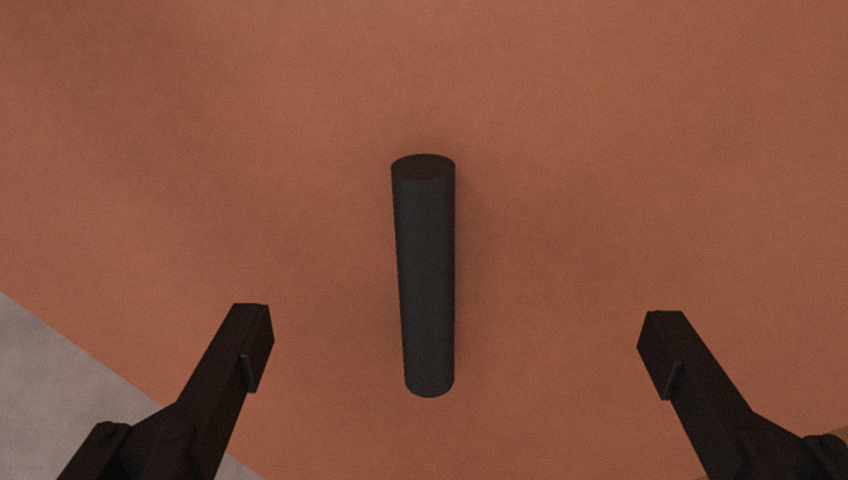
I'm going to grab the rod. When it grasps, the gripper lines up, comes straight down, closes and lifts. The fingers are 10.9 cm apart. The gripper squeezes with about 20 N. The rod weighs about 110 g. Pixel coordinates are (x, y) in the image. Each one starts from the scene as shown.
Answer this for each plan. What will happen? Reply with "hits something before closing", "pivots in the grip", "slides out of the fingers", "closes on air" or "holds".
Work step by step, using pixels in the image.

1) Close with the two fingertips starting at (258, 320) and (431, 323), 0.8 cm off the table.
Way in: a finger hits the rod at (432, 359).
Answer: hits something before closing

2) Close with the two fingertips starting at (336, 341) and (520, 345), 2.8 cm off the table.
Way in: clear.
The fingers overlap it by 0.5 cm from their tips.
They meet a corner or a slope.
That's too steep for friction to hold.
Answer: slides out of the fingers

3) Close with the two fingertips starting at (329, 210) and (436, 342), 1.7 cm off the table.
Way in: a finger hits the rod at (428, 363).
Answer: hits something before closing

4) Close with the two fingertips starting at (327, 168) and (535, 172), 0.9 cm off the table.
Way in: clear.
The fingers overlap it by 2.4 cm from their tips.
Width at the pads: 3.2 cm
Once gripped, the pads press on it head-on.
Weight: about 110 g
Center of mass: (426, 286), 7.1 cm horizontally from the middle of where it's gripped
The pads can hold that.
Answer: holds

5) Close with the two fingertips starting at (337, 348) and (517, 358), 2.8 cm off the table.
Way in: clear.
The fingers overlap it by 0.5 cm from their tips.
They meet a corner or a slope.
That's too steep for friction to hold.
Answer: slides out of the fingers
